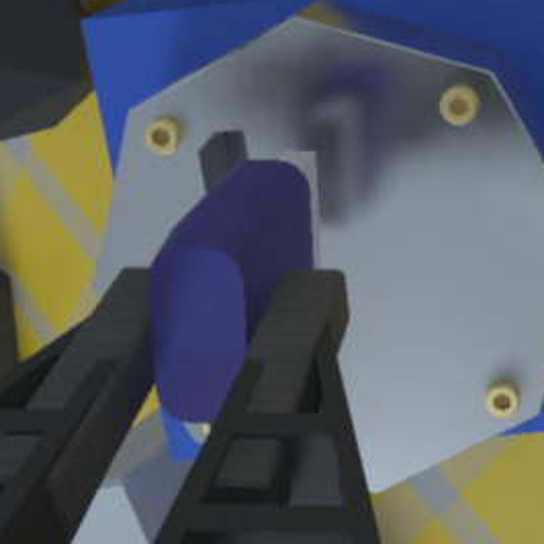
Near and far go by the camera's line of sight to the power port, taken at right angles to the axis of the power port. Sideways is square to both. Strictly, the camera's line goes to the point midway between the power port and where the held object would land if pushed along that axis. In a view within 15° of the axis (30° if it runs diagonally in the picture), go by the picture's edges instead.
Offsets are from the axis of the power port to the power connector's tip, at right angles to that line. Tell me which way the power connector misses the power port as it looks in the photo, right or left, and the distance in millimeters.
Right, 10.9 millimeters
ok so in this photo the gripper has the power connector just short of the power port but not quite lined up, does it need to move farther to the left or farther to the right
farther to the left
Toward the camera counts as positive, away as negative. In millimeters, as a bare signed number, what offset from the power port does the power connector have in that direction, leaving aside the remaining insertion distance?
9.2
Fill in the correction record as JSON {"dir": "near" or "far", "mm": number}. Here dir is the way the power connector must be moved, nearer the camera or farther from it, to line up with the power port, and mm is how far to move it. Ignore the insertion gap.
{"dir": "far", "mm": 9.2}
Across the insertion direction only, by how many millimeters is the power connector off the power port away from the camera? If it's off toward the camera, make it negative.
-9.2 mm
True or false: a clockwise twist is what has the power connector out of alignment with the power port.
True
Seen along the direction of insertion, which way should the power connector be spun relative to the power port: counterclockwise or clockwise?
It should be spun counterclockwise.
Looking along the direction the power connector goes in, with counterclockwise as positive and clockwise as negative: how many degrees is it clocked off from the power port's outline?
-7.2°
